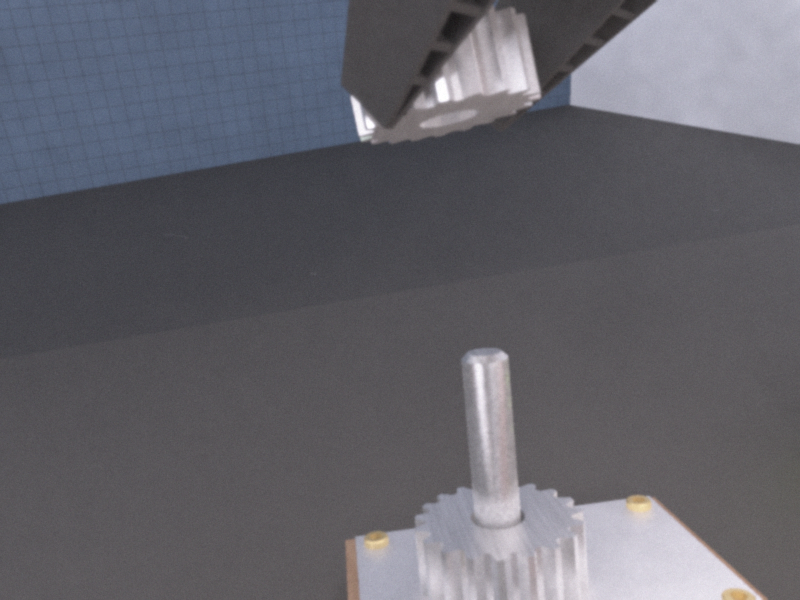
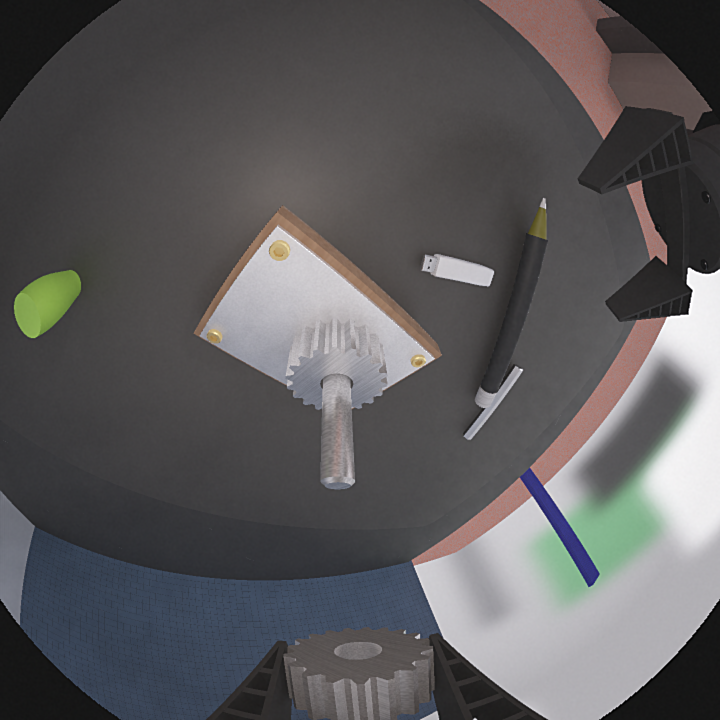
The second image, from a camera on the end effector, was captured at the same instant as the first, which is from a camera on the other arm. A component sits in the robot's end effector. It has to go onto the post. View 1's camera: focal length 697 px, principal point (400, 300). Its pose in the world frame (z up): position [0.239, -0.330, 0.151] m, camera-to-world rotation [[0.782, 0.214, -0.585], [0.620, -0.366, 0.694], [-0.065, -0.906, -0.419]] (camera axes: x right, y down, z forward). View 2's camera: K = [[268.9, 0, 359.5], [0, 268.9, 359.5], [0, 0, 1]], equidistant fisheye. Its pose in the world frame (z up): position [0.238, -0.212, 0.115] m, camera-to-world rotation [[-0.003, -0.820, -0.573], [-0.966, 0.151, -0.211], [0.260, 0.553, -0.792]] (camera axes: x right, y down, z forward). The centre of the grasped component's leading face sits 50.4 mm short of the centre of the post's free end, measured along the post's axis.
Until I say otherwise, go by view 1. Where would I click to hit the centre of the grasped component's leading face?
(449, 119)

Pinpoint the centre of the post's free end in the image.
(484, 352)

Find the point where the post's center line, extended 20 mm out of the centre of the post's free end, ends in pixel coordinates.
(476, 261)

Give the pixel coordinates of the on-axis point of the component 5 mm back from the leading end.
(444, 95)

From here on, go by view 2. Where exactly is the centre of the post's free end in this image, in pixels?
(337, 485)

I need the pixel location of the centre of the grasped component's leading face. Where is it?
(358, 650)

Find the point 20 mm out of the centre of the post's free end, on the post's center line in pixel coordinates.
(340, 552)

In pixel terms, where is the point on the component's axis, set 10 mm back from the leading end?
(360, 676)

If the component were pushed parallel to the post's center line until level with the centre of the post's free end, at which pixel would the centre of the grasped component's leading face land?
(348, 487)

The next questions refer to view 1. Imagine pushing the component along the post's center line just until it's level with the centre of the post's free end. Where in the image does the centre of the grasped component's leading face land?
(469, 354)

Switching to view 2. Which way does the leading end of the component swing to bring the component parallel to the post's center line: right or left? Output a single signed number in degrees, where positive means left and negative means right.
-1

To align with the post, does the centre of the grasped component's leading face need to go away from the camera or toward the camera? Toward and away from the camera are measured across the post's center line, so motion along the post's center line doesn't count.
Toward

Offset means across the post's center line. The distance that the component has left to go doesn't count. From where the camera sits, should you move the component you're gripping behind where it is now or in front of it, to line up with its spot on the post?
In front

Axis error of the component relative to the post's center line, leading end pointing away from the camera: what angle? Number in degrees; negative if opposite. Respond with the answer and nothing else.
-8

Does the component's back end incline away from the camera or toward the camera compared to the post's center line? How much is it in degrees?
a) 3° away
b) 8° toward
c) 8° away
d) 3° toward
c
